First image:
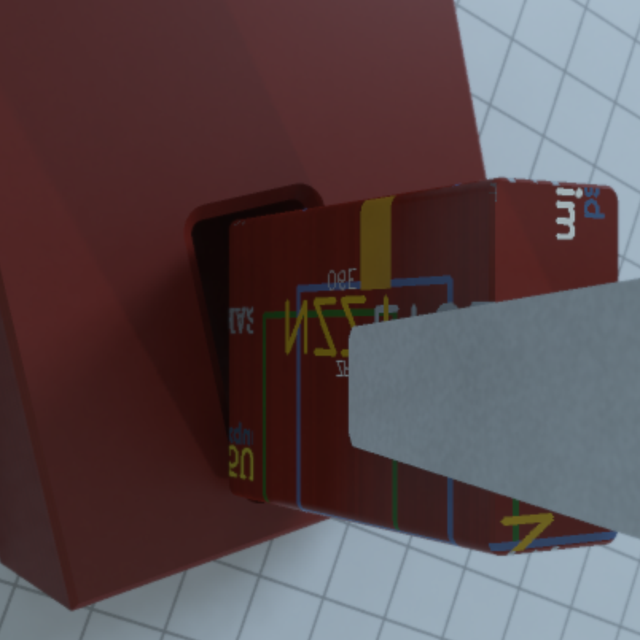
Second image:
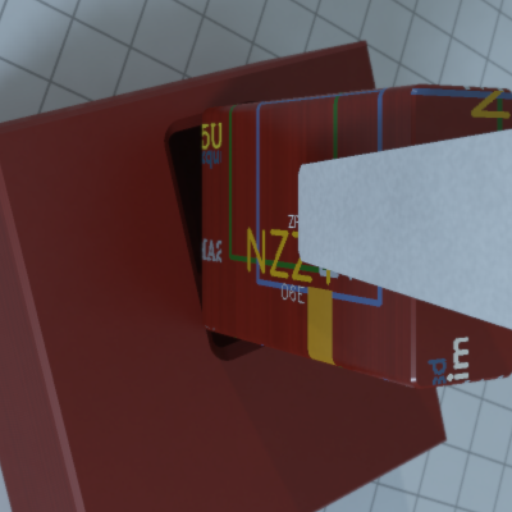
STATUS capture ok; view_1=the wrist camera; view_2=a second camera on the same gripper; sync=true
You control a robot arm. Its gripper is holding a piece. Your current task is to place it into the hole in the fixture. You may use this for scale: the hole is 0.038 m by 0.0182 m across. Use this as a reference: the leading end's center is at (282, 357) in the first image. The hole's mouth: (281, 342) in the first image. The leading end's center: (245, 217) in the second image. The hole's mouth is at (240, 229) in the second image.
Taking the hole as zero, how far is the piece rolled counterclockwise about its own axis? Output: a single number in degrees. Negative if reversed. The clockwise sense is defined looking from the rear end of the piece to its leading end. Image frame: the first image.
-14
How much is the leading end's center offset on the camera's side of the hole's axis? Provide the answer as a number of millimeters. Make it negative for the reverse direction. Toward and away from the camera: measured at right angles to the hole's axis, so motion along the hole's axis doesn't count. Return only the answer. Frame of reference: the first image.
+0.2
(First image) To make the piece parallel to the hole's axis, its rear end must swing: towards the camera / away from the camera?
towards
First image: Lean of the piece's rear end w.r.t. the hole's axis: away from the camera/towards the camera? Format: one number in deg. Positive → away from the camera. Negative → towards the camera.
+3
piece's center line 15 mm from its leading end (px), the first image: (345, 359)
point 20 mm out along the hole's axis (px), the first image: (359, 347)
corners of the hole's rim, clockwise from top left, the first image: (194, 221), (309, 195), (362, 455), (252, 492)
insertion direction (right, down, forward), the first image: [-0.43, -0.02, 0.90]
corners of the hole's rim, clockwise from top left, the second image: (172, 133), (259, 110), (303, 318), (221, 352)
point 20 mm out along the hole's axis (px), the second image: (314, 232)
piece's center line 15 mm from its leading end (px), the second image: (295, 221)
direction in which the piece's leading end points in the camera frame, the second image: [-0.47, 0.00, 0.88]
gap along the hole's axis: 1.0 mm
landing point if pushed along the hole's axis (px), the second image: (242, 217)
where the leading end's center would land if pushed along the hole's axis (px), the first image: (279, 357)
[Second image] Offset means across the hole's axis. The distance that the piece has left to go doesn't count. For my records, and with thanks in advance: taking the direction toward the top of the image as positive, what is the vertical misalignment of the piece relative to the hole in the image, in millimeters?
+2.0 mm
